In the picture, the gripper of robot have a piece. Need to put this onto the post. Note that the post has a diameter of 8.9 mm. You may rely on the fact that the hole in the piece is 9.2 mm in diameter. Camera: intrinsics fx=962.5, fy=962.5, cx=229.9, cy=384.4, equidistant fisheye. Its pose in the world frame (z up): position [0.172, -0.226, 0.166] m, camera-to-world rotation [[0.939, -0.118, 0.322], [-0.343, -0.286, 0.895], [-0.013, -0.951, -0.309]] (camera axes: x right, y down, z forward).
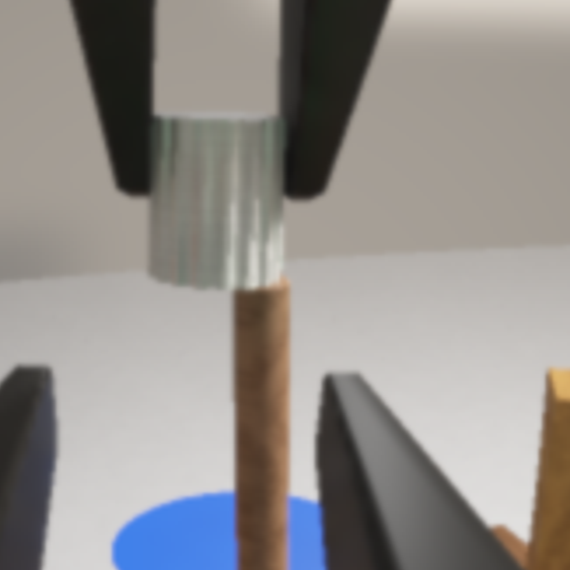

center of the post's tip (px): (261, 275)
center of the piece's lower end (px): (213, 274)
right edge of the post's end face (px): (282, 275)
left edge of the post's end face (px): (239, 275)
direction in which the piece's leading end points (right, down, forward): [-0.03, 0.94, 0.33]
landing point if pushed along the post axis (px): (214, 291)
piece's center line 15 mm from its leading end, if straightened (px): (212, 167)
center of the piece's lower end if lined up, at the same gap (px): (261, 259)
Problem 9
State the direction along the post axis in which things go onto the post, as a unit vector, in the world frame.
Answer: [0.00, 0.00, -1.00]
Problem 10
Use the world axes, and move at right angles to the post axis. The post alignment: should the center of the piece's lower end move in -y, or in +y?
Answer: +y
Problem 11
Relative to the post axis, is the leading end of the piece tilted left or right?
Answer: left
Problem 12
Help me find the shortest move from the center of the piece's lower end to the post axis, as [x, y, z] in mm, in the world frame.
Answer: [10.2, 7.8, 0.0]
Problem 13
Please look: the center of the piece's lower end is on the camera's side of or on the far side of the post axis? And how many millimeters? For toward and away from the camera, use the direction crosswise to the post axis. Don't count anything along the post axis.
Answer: Hard to tell from this view: probably between 19.0 mm to the camera's side and 8.0 mm to the camera's side. A closer look or another angle would help.
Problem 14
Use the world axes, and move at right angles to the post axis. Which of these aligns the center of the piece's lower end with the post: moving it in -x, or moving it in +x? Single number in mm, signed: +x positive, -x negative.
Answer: 10.2
